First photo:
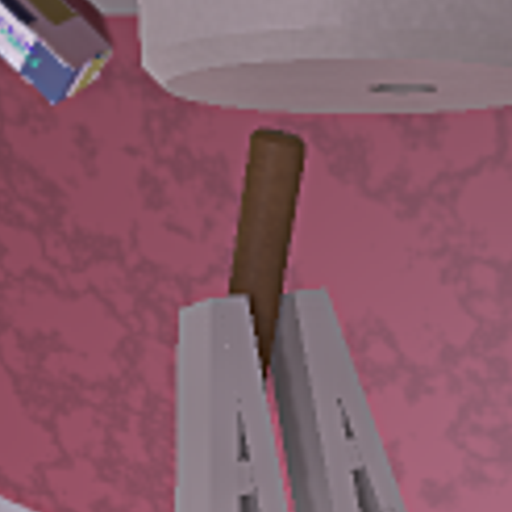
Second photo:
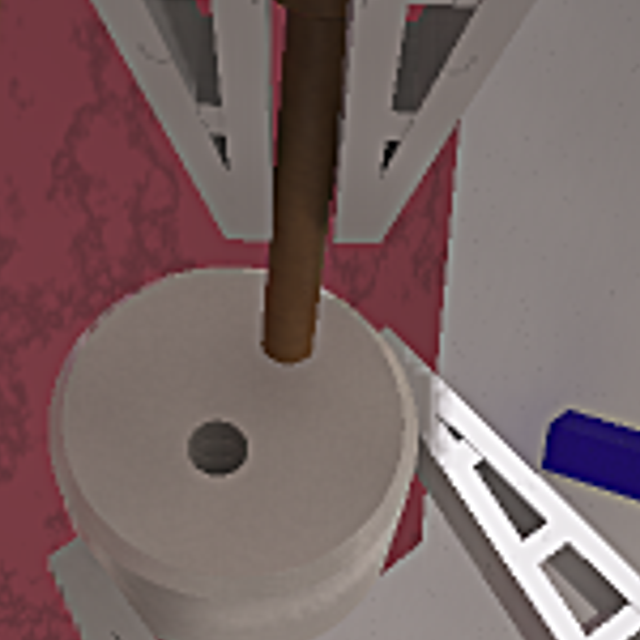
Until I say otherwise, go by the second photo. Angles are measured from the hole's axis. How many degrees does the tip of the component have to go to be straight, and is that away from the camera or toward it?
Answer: 16°, away from the camera

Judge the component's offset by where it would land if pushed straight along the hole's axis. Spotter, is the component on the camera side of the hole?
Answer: No

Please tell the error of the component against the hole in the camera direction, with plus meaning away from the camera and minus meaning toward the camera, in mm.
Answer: +9.1 mm

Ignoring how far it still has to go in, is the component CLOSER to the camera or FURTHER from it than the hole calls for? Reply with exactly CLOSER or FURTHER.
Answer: FURTHER

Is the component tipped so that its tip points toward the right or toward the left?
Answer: Its tip points toward the left.

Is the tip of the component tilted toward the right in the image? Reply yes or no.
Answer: no

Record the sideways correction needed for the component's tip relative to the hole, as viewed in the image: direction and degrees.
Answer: Right, 2°

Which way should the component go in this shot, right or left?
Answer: It should go left.

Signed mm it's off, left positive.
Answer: -6.8 mm

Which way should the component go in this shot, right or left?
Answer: It should go left.
